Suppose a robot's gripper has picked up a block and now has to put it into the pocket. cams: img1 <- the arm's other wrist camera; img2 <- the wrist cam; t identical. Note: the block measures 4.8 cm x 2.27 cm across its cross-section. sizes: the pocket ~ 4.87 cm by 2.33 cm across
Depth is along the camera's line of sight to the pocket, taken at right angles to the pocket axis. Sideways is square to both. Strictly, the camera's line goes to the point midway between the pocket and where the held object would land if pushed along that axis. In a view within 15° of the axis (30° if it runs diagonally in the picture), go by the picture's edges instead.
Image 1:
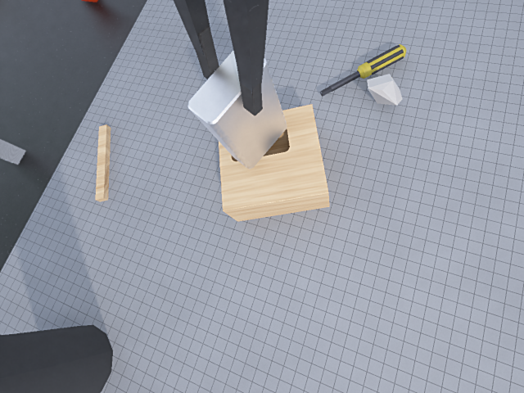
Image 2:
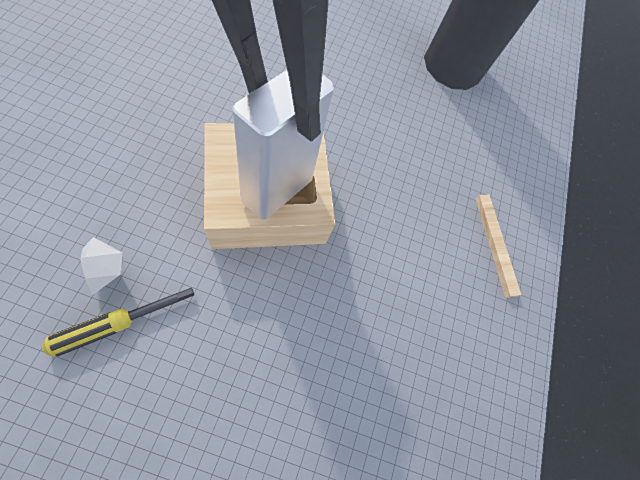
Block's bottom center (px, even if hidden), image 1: (259, 140)
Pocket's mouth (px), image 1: (259, 144)
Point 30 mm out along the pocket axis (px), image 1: (249, 125)
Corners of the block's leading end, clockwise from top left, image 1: (268, 112), (287, 126), (250, 169), (232, 155)
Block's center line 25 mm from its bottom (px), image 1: (251, 127)
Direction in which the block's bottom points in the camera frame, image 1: [0.20, 0.23, 0.95]
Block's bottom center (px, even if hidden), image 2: (277, 188)
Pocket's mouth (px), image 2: (279, 188)
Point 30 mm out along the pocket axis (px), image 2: (282, 164)
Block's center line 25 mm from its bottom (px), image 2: (279, 166)
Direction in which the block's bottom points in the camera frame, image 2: [-0.17, 0.41, 0.89]
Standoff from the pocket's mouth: 3 mm
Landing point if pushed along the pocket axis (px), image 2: (277, 190)
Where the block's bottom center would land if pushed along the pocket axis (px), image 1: (260, 142)
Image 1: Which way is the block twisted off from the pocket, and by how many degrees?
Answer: Counterclockwise, 42°
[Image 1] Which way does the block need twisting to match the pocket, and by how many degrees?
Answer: Clockwise, 42°
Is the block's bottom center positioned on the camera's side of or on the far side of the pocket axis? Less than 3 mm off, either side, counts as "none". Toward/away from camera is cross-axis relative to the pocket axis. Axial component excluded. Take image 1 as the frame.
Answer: none
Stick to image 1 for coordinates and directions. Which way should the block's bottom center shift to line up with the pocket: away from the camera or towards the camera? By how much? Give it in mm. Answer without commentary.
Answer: 1 mm towards
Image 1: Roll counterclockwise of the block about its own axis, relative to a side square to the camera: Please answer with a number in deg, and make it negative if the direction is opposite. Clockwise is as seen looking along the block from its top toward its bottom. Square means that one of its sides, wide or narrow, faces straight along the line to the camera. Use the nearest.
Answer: 21
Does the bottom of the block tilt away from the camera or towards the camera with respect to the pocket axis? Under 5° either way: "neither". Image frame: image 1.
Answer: neither
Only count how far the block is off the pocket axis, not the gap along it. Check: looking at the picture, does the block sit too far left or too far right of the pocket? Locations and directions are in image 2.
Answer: Too far left
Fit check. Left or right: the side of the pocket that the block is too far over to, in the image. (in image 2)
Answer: Left
